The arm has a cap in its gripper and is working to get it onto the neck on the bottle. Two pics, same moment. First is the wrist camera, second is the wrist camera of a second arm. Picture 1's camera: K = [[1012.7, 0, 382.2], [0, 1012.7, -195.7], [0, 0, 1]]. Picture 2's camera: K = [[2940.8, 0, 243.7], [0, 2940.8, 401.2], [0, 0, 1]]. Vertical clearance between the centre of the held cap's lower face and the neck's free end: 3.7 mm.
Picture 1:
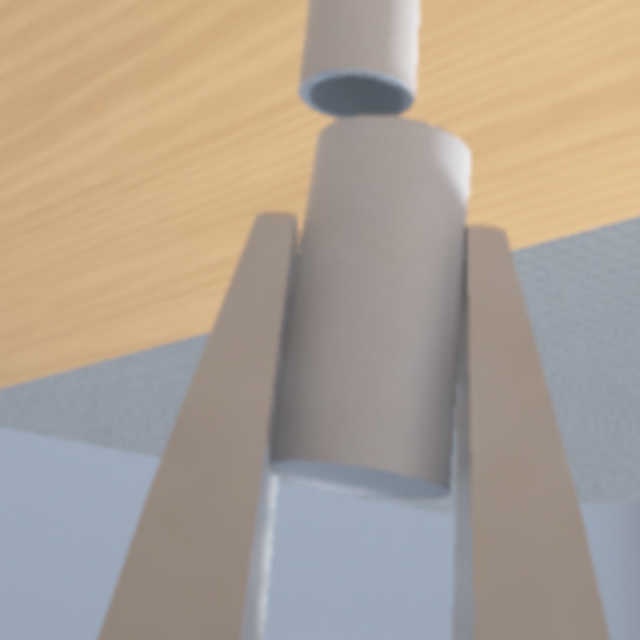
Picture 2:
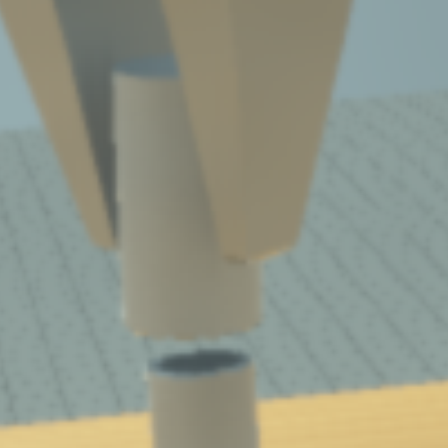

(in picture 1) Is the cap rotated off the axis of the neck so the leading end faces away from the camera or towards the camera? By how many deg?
0.2° towards
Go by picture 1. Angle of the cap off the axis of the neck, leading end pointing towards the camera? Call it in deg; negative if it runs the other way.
0.2
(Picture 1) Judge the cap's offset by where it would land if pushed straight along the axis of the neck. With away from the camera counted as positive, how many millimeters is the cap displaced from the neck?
3.9 mm
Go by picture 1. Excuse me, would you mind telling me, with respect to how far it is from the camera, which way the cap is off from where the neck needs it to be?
Too far from the camera
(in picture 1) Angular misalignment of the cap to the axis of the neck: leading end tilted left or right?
Right
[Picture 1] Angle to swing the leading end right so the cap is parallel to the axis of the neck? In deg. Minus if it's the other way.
-3.4
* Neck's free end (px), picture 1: (356, 97)
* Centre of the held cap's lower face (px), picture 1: (393, 147)
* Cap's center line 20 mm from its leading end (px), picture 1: (371, 346)
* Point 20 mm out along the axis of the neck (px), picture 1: (341, 292)
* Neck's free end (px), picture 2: (199, 362)
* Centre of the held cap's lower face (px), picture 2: (192, 321)
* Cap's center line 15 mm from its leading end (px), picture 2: (188, 199)
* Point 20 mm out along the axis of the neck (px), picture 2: (186, 196)
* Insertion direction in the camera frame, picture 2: [0.07, 0.97, 0.25]
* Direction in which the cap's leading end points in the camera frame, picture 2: [0.03, 0.96, 0.28]
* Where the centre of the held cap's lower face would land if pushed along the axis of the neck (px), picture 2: (195, 351)
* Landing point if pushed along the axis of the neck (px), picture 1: (395, 115)
